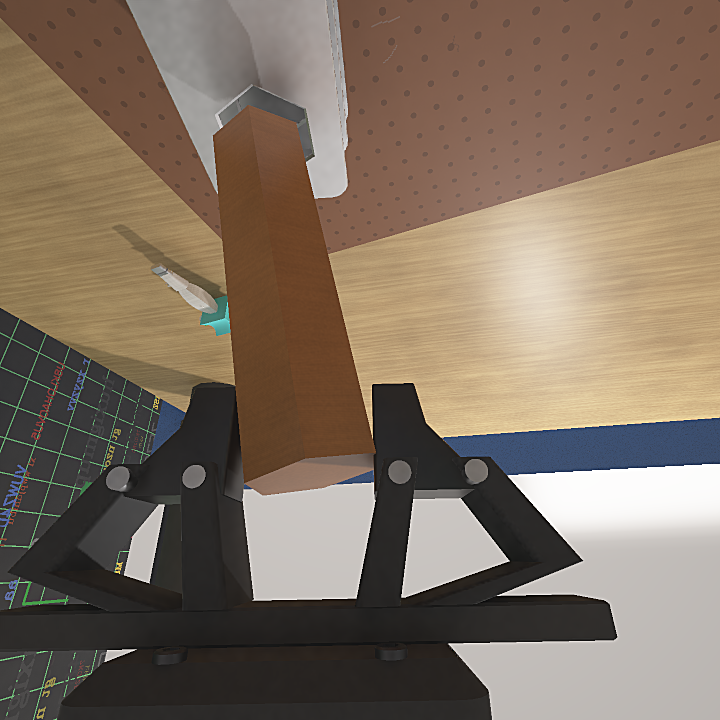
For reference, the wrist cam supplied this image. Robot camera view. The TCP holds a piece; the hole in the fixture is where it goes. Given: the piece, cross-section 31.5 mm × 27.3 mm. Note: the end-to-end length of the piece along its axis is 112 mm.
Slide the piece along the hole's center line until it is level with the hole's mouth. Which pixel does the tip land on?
x=264, y=124
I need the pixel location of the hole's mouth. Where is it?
x=267, y=136
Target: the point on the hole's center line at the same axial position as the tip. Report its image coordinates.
x=263, y=163
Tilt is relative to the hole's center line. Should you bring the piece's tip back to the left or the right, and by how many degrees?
The right, 11.2°
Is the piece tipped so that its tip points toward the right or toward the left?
Its tip points toward the left.
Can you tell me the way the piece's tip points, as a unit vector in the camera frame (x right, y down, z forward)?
[-0.22, -0.87, 0.45]
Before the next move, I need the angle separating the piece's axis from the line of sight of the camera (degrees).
34.9
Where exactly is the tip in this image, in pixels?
x=260, y=150
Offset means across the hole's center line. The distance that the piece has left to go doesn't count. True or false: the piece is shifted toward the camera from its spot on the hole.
True
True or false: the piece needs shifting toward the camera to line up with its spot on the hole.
False
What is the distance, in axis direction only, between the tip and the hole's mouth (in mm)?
14.6
